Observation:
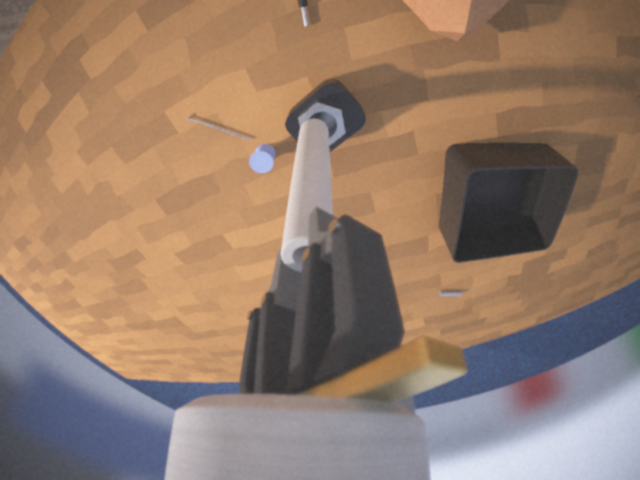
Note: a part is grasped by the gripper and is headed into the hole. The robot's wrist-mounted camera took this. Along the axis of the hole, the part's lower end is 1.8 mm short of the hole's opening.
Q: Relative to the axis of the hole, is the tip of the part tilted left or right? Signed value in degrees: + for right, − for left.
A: -1
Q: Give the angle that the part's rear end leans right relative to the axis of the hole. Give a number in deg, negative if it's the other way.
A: 1
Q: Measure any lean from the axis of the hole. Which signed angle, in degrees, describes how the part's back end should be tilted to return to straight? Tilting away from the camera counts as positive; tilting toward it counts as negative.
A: -2°
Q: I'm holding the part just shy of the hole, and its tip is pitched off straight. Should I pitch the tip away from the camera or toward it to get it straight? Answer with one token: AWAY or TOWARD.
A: AWAY
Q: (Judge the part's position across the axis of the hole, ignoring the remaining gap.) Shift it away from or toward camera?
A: Toward
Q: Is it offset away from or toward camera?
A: Away
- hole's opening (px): [322, 125]
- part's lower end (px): [314, 131]
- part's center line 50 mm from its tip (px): [312, 160]
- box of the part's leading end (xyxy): [300, 118, 328, 144]
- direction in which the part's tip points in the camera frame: [0.00, -0.70, 0.71]
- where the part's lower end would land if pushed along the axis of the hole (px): [314, 130]
